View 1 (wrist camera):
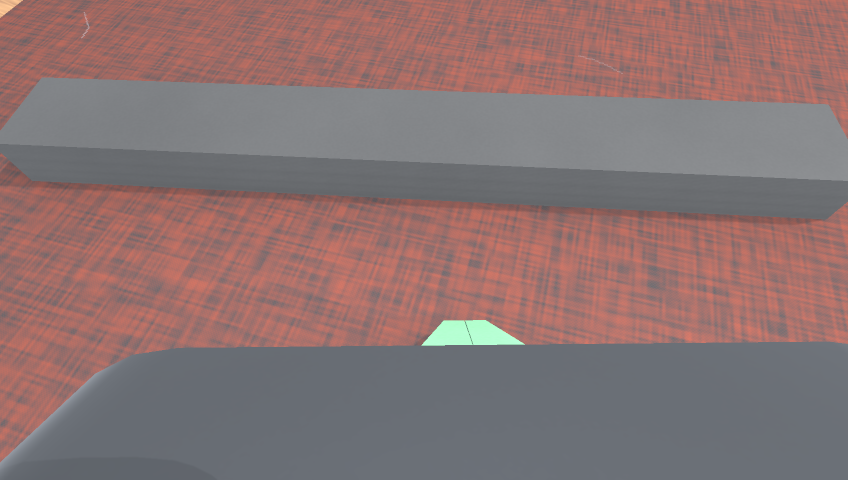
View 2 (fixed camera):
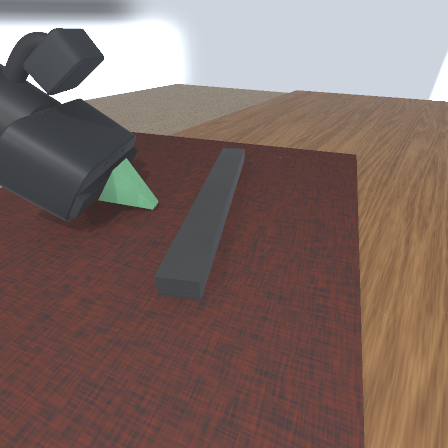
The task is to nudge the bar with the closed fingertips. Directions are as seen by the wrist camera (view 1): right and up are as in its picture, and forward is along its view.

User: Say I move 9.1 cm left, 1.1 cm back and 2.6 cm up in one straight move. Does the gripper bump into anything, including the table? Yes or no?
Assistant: No
